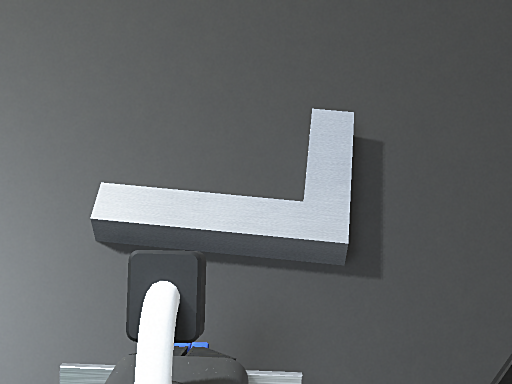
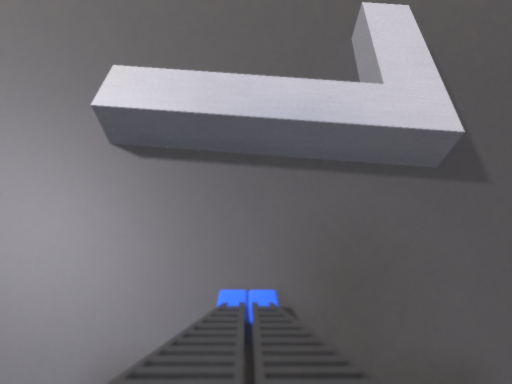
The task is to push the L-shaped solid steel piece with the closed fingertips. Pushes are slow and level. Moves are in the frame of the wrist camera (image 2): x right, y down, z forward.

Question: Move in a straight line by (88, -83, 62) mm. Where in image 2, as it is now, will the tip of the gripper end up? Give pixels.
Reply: (414, 106)

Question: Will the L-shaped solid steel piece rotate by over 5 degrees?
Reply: Yes.

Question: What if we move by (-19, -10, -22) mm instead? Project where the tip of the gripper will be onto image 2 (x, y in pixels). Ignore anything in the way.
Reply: (177, 290)
